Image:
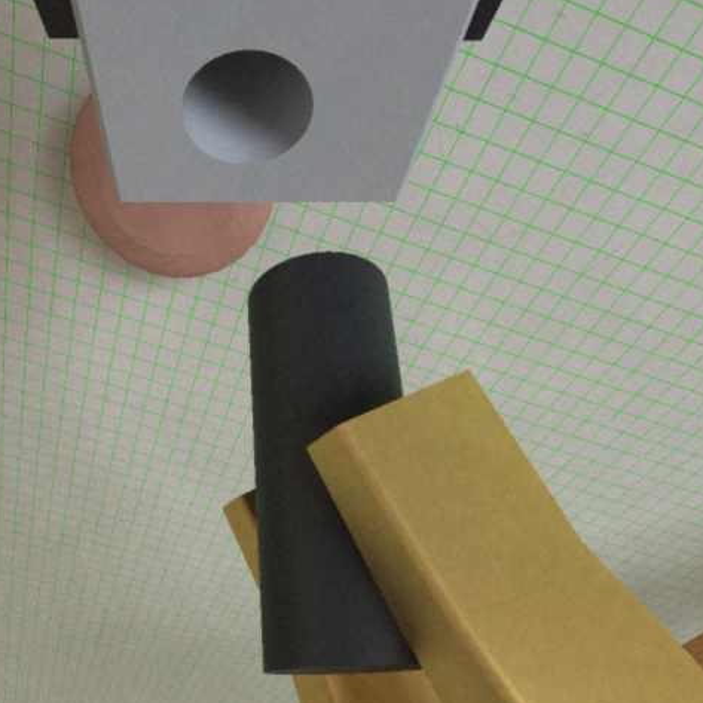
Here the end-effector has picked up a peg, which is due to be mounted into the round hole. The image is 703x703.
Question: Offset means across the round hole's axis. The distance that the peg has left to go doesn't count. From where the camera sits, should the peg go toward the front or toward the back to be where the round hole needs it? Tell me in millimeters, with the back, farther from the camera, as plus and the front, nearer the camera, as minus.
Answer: -3.9 mm

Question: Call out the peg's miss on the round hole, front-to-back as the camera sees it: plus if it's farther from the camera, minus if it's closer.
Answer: +3.9 mm

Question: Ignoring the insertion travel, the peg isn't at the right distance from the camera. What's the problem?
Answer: It's too far from the camera.

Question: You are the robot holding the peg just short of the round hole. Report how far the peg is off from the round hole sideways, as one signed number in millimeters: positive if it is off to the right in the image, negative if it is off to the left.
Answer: +8.9 mm

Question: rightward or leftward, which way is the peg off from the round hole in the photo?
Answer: rightward

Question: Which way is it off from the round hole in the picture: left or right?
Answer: Right

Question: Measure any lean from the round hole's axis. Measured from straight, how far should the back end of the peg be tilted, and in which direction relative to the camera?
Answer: 4°, away from the camera

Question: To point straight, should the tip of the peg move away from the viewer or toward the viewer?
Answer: toward

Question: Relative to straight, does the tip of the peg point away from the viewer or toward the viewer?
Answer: away
